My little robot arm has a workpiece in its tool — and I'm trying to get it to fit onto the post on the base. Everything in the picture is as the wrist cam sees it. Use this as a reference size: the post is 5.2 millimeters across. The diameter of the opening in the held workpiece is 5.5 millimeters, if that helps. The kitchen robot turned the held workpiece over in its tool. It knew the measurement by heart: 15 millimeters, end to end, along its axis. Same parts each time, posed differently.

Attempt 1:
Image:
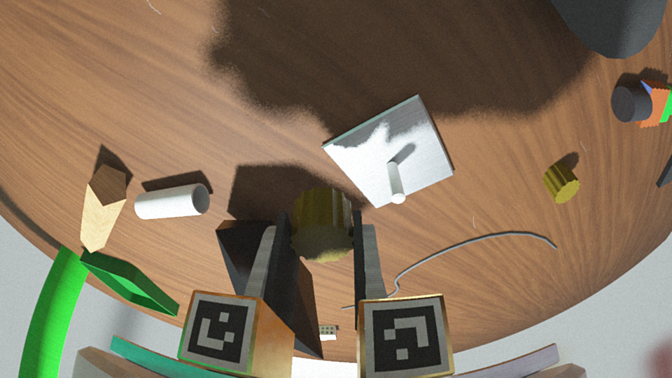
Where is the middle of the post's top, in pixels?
(398, 200)

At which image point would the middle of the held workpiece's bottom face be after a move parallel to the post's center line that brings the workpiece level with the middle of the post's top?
(323, 193)

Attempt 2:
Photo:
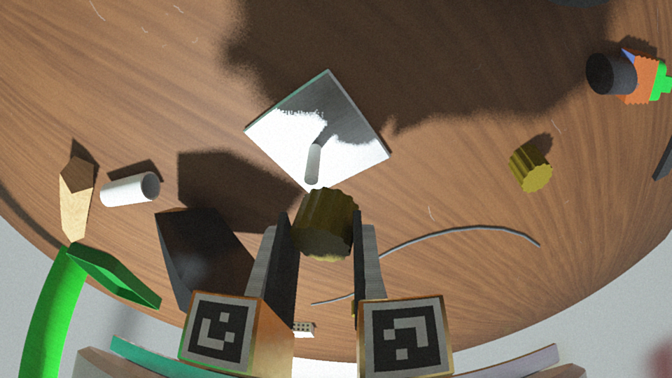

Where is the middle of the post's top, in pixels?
(310, 181)

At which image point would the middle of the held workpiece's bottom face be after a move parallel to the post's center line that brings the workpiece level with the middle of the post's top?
(331, 189)

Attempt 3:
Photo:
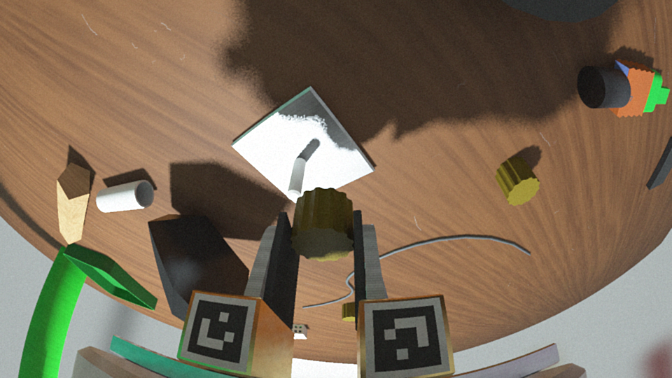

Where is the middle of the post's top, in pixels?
(293, 196)

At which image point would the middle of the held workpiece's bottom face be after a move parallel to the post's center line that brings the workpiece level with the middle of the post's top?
(325, 193)
